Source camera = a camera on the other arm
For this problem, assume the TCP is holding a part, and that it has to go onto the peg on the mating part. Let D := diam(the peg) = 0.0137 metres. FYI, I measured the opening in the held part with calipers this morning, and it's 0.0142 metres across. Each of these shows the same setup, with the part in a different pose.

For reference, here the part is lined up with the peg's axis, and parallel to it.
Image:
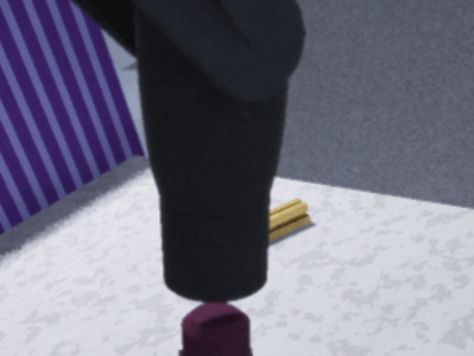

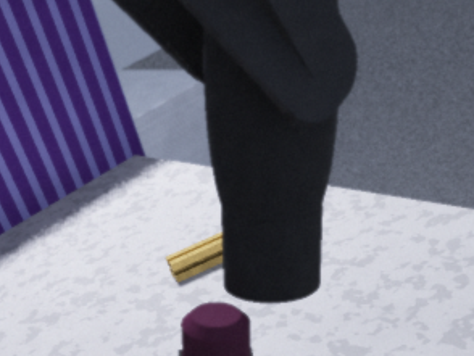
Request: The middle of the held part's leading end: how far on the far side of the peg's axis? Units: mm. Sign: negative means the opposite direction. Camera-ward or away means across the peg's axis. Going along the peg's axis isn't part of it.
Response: 9.6

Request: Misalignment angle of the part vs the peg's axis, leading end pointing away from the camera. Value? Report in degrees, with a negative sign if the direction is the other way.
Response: -6

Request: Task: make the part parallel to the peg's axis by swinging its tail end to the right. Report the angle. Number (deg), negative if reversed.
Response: 2
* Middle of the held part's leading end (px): (271, 285)

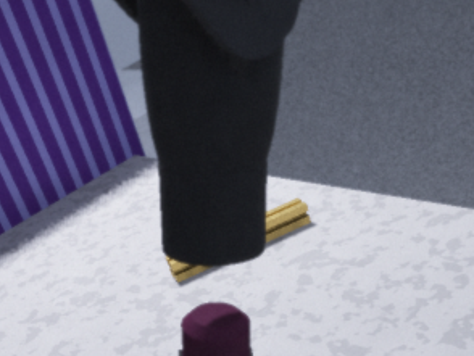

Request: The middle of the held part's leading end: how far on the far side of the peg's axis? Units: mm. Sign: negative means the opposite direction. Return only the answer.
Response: 4.1

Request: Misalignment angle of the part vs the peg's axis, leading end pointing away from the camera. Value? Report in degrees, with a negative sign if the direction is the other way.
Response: -7

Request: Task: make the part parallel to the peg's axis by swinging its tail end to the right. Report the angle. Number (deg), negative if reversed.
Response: 0
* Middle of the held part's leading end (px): (213, 249)

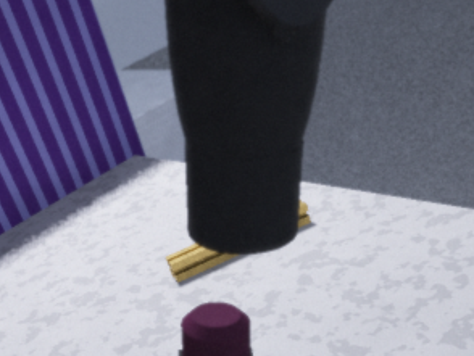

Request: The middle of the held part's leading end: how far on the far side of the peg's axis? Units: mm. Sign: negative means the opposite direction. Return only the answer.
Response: -1.3

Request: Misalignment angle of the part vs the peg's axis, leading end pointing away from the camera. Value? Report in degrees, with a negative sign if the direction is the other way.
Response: 0

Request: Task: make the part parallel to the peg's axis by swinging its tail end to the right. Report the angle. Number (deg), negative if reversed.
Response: 0
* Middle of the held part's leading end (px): (242, 231)

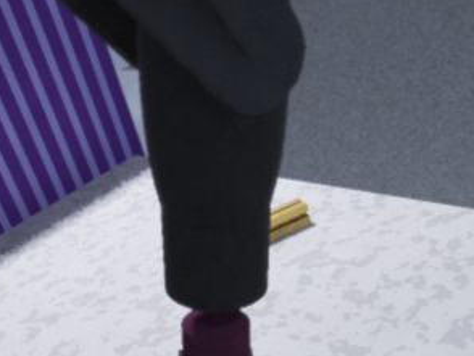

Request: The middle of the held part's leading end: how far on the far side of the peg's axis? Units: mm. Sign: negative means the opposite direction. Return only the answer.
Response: 0.1

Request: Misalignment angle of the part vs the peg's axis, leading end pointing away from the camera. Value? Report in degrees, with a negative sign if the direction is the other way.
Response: 0

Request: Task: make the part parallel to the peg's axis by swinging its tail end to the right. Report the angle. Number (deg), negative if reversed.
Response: 0
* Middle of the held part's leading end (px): (216, 287)

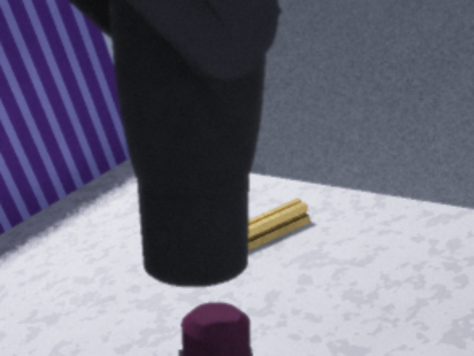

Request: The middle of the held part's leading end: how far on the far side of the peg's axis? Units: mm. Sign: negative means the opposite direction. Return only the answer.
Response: 0.5

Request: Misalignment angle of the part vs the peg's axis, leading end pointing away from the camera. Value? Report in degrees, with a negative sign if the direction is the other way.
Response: 0

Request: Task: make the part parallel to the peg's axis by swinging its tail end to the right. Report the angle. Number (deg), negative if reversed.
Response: 0
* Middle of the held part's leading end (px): (195, 263)
